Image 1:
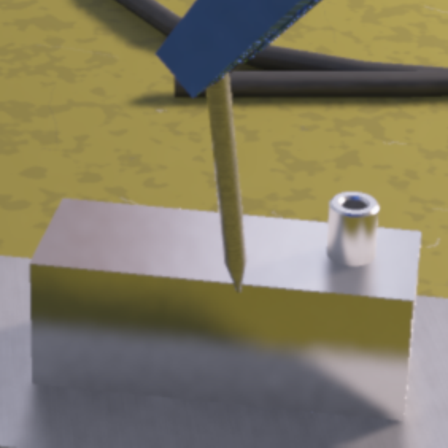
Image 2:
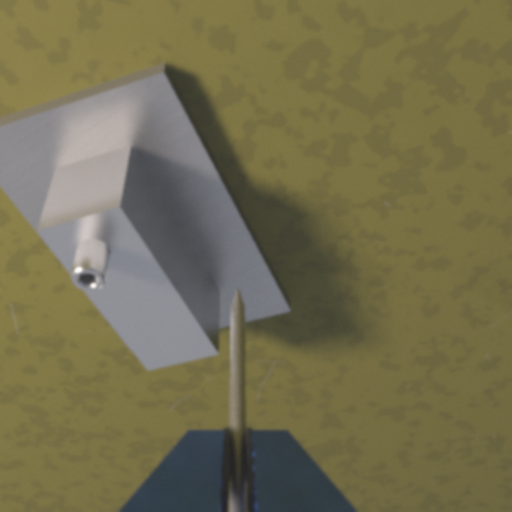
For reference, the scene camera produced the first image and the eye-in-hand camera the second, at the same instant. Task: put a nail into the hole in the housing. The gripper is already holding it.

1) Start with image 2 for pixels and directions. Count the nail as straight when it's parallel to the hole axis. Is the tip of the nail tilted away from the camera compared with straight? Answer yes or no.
no
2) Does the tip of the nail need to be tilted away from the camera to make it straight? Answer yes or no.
yes
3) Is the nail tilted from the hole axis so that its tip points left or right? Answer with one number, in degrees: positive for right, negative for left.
-1
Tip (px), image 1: (238, 292)
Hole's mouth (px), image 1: (354, 202)
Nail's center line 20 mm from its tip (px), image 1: (225, 162)
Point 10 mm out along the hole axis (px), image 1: (358, 146)
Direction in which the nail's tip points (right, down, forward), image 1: [0.07, 0.94, 0.35]
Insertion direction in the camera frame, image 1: [-0.06, 0.91, 0.40]
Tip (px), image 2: (237, 288)
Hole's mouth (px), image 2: (87, 280)
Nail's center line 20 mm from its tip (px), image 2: (237, 370)
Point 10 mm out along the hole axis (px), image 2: (80, 315)
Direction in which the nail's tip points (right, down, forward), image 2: [0.00, -0.74, 0.68]
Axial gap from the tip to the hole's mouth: 1 mm
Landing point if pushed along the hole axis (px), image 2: (237, 284)
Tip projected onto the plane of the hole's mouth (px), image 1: (238, 298)
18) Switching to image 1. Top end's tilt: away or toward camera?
away
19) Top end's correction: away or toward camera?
toward
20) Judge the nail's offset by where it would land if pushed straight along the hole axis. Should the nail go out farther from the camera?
Yes
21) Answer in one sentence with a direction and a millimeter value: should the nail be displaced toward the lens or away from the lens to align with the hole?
It should be displaced 30 mm away from the lens.
